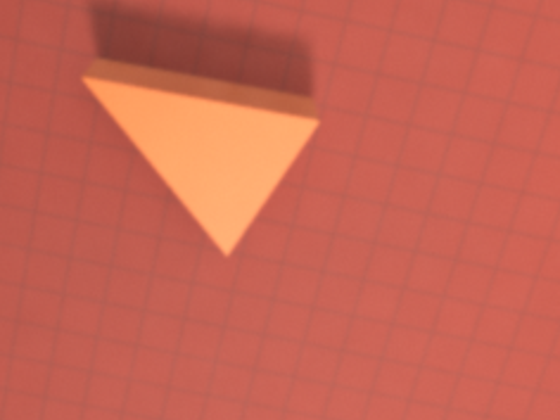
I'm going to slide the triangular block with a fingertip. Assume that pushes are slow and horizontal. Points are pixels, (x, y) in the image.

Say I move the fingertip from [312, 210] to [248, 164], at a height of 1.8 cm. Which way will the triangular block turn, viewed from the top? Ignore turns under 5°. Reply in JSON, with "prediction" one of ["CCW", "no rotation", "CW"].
{"prediction": "no rotation"}
